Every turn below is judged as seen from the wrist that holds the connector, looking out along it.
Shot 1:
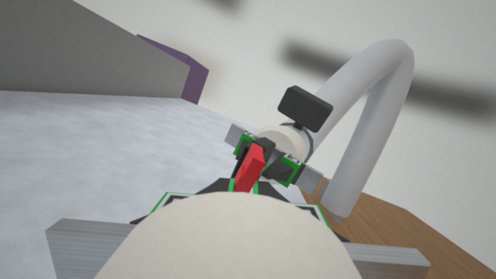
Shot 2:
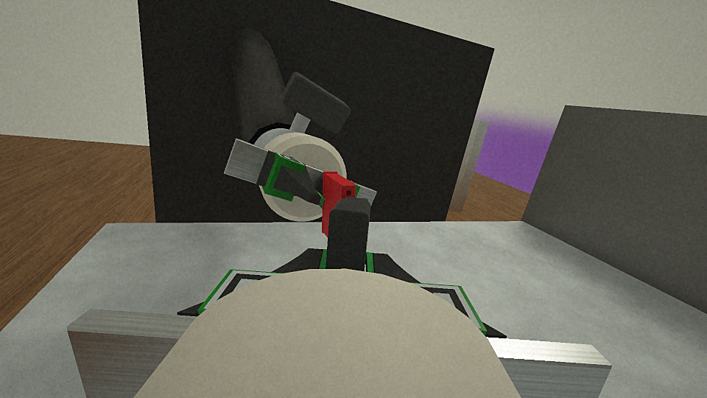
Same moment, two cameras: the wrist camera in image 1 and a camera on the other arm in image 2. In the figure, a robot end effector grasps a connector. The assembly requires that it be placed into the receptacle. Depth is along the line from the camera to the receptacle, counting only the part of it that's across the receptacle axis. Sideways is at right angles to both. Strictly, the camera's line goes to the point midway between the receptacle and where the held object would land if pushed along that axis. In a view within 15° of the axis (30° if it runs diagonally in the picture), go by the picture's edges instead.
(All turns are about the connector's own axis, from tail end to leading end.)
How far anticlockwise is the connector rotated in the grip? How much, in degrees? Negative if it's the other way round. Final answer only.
-21

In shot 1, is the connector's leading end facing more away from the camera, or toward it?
Away
